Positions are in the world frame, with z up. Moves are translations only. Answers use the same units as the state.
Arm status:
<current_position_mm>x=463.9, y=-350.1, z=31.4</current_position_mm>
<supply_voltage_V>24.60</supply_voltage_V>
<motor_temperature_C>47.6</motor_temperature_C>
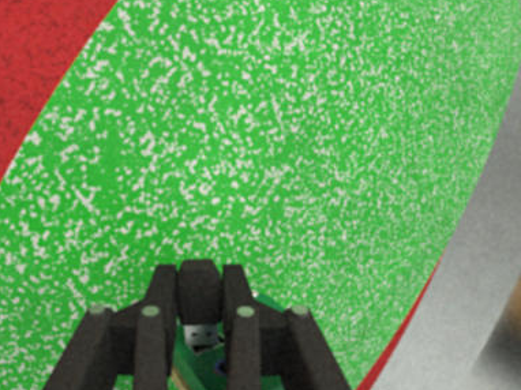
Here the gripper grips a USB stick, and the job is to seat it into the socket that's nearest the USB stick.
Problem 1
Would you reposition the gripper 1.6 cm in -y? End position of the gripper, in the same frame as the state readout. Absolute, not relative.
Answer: x=463.9, y=-366.1, z=31.4
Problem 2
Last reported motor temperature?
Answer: 47.6 C
